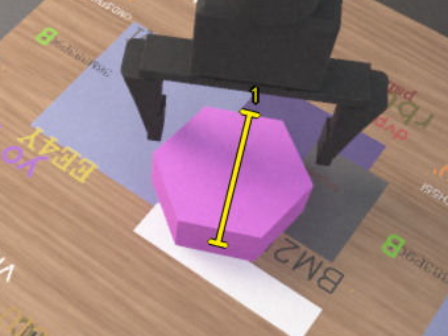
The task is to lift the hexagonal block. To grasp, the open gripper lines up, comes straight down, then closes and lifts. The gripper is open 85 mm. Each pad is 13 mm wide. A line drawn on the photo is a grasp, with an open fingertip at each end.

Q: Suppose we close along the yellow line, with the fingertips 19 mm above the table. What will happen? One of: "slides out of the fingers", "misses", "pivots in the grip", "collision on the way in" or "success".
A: success
